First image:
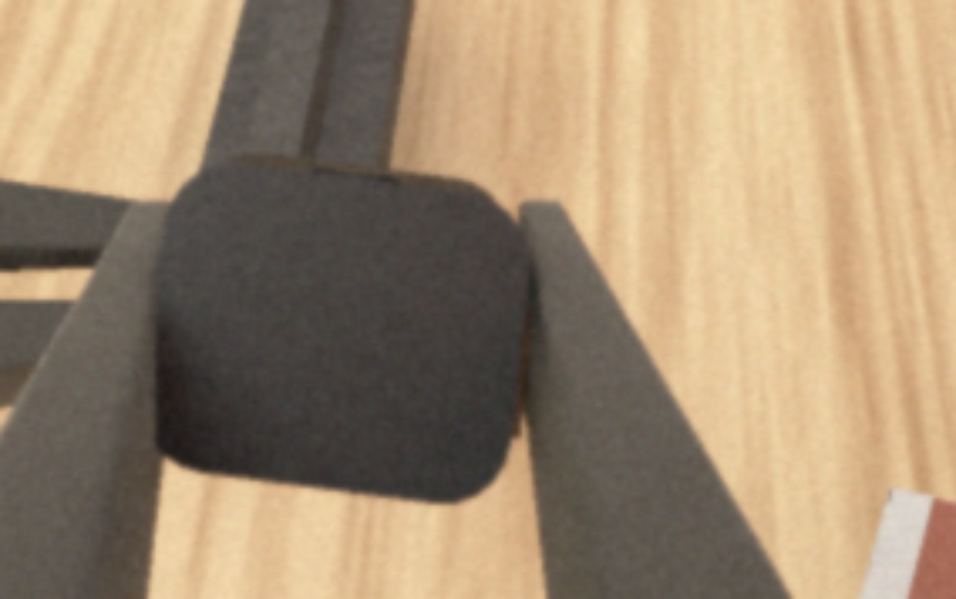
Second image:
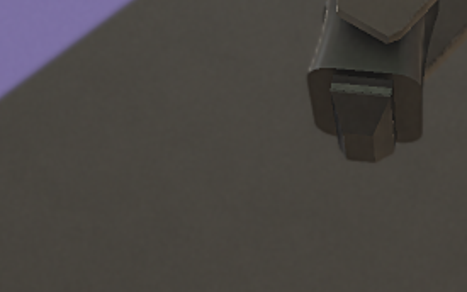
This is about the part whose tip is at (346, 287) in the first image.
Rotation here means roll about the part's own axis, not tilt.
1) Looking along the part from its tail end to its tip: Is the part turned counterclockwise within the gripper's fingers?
No
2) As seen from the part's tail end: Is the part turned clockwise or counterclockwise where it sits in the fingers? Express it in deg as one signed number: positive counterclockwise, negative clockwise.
-7
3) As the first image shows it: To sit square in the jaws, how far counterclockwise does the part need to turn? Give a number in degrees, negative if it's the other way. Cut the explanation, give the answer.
7
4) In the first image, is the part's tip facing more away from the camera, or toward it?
Away
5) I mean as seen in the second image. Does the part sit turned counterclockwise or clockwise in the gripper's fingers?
Counterclockwise
